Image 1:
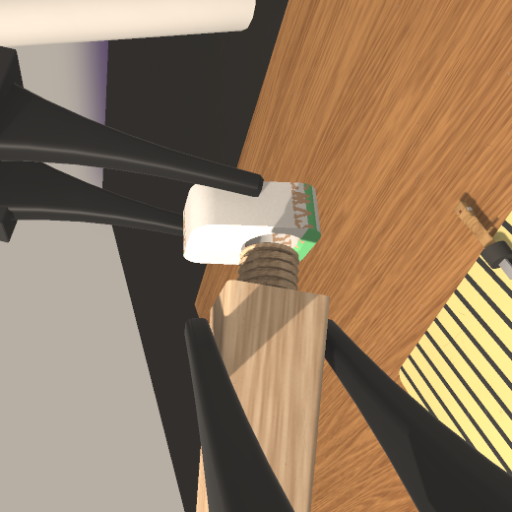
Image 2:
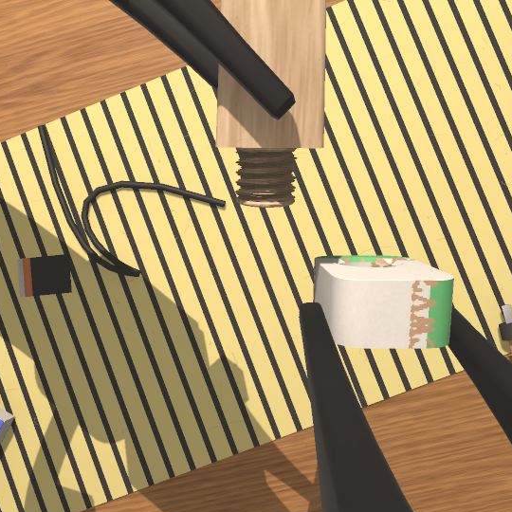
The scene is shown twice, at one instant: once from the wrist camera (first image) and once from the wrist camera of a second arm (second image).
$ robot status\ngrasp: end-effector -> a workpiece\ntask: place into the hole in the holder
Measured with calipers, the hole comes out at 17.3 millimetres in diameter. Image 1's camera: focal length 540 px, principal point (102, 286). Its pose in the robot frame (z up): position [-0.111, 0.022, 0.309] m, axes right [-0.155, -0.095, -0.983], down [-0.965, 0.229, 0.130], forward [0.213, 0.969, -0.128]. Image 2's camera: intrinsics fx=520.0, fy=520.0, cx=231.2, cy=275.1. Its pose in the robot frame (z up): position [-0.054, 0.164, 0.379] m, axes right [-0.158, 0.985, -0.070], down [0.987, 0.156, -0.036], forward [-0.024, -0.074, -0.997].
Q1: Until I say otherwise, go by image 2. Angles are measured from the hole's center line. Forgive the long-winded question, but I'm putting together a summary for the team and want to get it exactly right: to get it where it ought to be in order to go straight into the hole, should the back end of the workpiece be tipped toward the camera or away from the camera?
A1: Away

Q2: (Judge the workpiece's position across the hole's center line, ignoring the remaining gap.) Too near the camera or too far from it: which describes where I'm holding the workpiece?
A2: Too near the camera.

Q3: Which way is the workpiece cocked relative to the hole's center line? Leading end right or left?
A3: left

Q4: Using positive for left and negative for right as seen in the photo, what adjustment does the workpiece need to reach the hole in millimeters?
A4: -28.2 mm

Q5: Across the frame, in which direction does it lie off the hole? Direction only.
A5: left
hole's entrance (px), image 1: (271, 247)
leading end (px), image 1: (269, 254)
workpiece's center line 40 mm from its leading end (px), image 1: (257, 398)
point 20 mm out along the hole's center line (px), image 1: (276, 302)
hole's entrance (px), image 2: (367, 261)
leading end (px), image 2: (265, 202)
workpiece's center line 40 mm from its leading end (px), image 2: (269, 35)
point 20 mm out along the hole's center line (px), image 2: (370, 191)
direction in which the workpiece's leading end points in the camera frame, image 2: [-0.01, 0.95, 0.31]
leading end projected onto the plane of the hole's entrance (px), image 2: (264, 267)
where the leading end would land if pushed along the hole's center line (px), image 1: (265, 199)

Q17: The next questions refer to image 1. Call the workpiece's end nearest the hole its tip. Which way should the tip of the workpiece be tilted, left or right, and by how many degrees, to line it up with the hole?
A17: Left, 8 degrees

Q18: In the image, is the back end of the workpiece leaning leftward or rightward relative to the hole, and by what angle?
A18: Leftward, 8°
